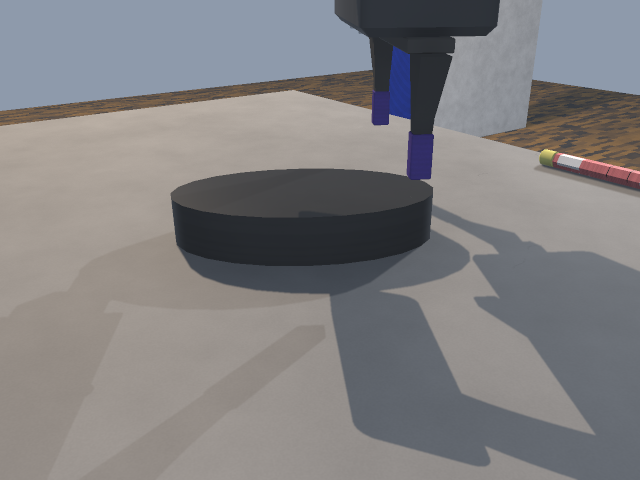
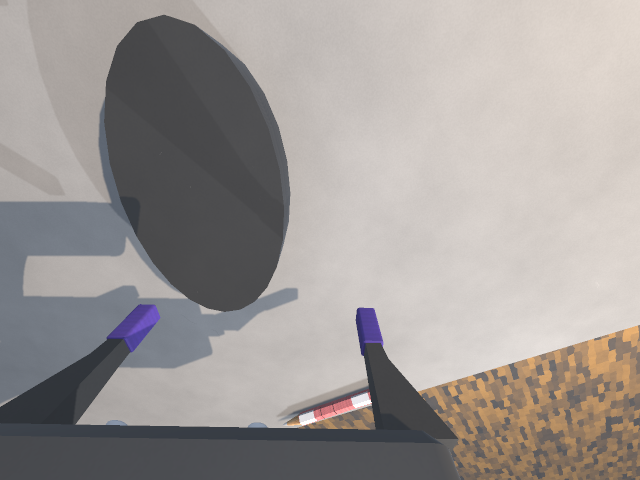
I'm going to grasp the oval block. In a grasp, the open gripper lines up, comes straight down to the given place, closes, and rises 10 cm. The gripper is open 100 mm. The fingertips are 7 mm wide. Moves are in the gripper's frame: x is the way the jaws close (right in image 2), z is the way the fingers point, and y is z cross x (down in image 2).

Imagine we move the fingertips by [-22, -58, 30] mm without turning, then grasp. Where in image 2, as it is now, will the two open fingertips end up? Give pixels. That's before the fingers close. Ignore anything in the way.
[117, 181] and [314, 184]

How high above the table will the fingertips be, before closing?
9 mm

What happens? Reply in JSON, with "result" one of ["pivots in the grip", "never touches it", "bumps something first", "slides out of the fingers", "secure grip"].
{"result": "secure grip"}

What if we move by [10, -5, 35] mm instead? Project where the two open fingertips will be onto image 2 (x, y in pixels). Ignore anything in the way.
[207, 264] and [366, 266]

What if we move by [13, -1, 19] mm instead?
[201, 286] and [374, 289]

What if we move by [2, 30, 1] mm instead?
[179, 349] and [355, 352]

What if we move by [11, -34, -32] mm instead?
[100, 306] and [413, 311]

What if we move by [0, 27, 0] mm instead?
[173, 347] and [352, 349]
